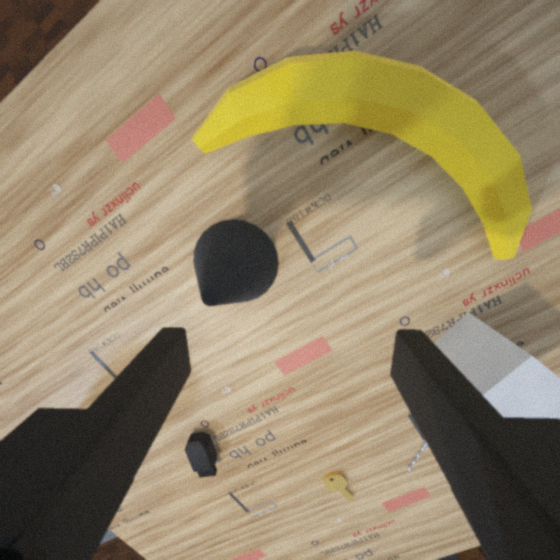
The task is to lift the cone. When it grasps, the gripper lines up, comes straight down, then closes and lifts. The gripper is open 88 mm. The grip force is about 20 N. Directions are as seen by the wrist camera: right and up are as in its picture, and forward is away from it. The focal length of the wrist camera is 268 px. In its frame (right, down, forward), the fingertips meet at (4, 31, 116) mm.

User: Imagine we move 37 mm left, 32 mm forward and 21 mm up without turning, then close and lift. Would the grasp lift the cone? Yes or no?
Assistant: Yes

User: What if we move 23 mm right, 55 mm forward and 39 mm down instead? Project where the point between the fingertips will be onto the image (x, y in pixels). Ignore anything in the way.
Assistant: (322, 390)

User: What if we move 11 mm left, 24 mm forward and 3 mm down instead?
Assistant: (266, 346)
